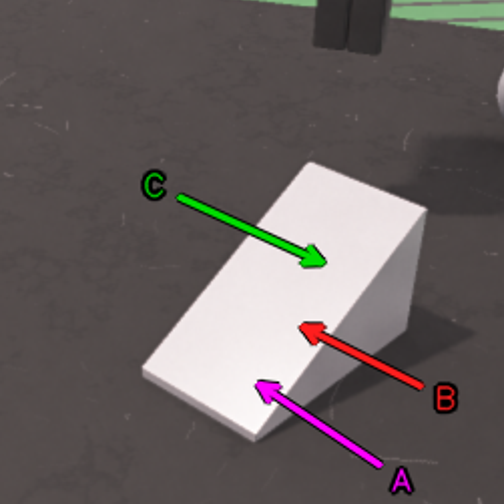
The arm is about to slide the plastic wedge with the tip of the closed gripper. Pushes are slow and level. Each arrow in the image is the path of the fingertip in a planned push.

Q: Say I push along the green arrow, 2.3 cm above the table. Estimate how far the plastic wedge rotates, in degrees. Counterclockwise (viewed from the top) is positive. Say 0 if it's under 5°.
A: -26
